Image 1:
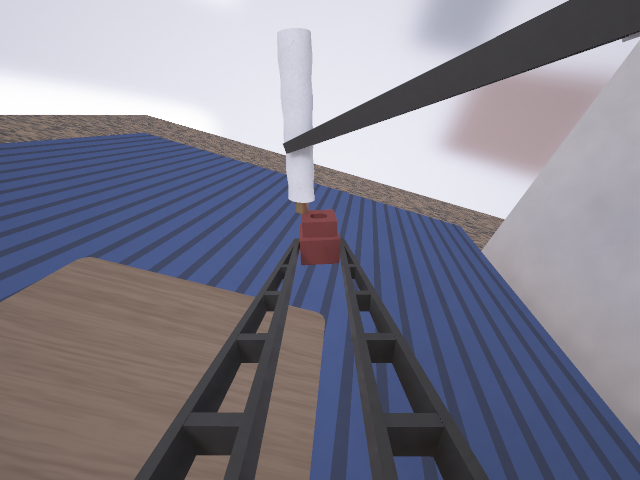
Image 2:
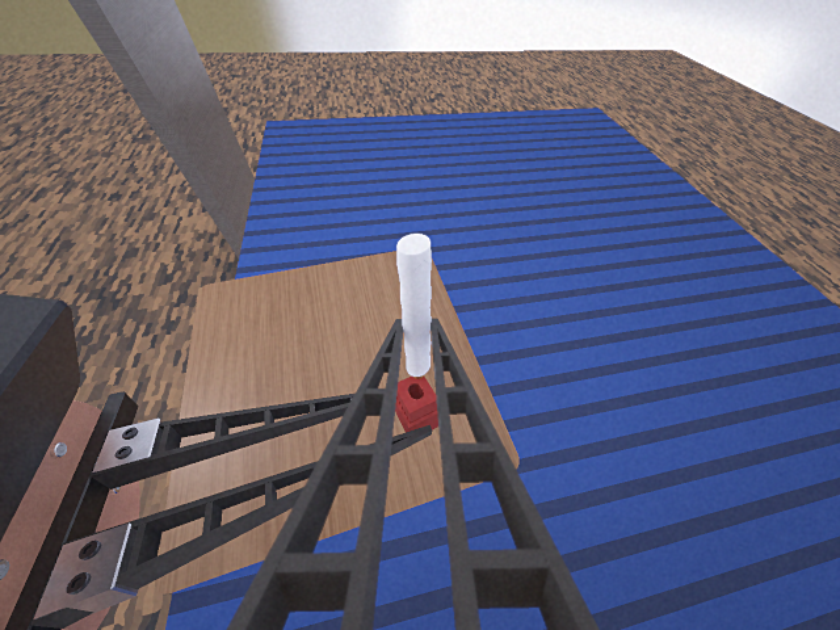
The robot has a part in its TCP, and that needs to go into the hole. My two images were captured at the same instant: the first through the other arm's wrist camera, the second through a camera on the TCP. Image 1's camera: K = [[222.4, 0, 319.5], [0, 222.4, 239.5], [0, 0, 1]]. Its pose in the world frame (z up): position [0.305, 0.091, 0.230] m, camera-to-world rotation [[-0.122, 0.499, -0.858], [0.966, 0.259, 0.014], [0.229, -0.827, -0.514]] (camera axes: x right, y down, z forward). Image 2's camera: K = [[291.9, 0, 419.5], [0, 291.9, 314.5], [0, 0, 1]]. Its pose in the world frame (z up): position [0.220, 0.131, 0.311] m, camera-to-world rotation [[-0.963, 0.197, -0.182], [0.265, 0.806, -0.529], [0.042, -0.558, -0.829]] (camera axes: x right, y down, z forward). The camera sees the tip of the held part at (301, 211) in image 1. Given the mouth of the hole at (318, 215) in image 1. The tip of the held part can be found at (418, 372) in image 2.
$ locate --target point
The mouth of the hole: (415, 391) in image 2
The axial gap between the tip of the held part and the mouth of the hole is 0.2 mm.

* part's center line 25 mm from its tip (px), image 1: (299, 160)
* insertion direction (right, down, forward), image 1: [0.00, 0.86, 0.50]
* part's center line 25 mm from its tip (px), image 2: (417, 337)
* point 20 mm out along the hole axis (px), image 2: (414, 363)
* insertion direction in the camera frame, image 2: [0.02, 0.73, 0.68]
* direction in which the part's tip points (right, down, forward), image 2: [0.02, 0.73, 0.68]
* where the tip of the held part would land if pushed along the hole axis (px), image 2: (418, 373)
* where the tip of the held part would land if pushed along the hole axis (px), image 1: (301, 211)
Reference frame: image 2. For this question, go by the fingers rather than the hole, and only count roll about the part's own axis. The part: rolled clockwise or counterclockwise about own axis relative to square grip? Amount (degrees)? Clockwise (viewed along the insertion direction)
15° clockwise
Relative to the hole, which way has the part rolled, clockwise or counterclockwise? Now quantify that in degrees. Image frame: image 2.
42° clockwise
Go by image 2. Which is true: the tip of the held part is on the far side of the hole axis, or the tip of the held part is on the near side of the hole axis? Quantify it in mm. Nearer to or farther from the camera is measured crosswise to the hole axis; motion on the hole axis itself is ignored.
9.8 mm to the far side
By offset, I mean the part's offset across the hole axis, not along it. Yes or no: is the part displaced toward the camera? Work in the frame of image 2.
No
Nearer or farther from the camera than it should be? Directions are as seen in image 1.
farther
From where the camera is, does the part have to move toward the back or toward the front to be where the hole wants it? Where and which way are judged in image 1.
front
